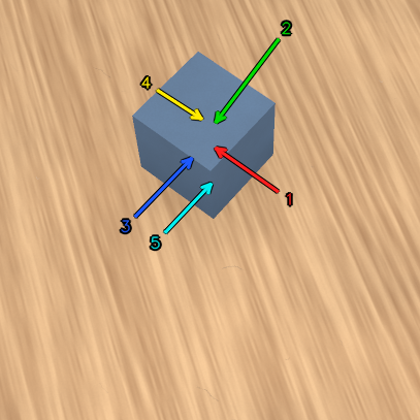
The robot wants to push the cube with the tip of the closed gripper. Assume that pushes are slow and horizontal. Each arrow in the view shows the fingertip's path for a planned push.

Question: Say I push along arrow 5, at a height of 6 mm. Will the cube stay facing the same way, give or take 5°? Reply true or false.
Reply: false
